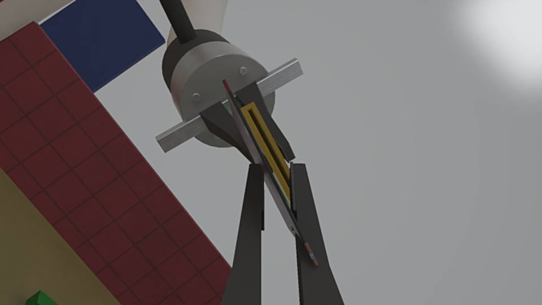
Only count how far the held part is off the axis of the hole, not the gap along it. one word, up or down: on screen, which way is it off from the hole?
down
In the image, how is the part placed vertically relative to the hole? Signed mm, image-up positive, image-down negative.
-6.1 mm
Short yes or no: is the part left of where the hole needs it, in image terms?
Yes
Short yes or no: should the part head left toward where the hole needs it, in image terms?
No
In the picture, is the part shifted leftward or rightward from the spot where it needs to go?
It's shifted leftward.
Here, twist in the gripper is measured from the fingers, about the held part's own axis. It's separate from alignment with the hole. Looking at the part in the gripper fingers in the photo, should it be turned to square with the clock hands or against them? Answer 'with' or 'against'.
with
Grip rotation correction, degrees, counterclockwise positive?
-26°
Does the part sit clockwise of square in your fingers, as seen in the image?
No
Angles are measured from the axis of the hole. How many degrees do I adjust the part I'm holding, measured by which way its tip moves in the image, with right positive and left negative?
2°
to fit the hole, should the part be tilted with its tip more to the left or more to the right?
right
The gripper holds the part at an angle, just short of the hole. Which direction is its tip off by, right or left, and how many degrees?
Left, 2 degrees
